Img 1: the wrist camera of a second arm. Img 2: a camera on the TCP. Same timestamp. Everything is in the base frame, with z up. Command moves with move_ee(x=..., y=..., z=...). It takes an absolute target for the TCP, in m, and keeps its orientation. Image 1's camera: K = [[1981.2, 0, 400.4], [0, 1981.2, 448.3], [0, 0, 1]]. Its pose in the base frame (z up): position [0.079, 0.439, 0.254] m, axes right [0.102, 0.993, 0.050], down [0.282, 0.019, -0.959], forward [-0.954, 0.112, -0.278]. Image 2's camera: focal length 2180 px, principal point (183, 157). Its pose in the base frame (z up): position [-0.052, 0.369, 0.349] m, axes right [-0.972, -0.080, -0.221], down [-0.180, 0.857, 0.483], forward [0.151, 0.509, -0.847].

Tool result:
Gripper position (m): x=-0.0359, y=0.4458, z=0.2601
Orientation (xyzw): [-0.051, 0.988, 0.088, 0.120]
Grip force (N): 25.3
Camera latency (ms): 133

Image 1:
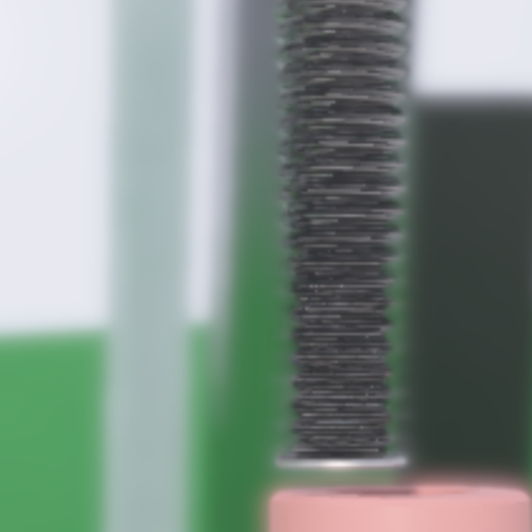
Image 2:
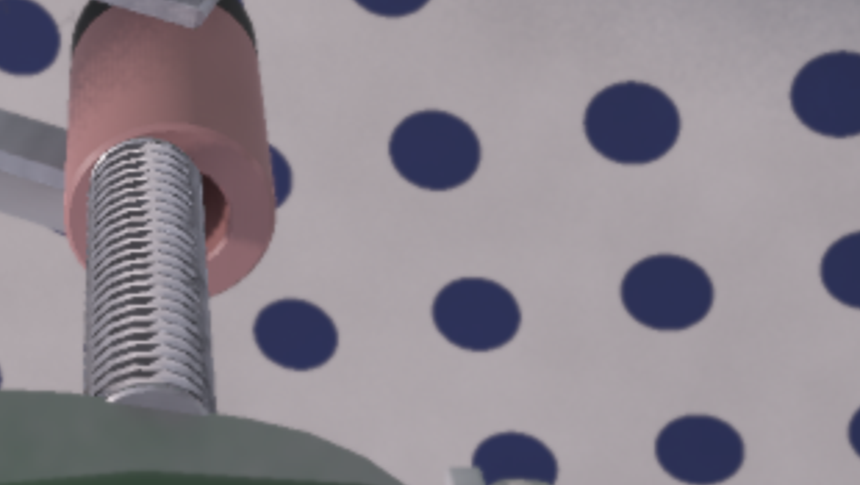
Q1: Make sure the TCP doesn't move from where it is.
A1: move_ee(x=-0.0359, y=0.4458, z=0.2601)

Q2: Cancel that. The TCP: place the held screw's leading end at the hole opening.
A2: move_ee(x=-0.0376, y=0.4494, z=0.2583)
